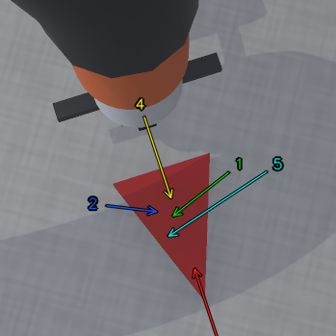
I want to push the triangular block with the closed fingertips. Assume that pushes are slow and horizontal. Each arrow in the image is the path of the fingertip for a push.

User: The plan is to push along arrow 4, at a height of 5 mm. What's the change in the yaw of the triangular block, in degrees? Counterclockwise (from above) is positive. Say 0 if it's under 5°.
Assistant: 0
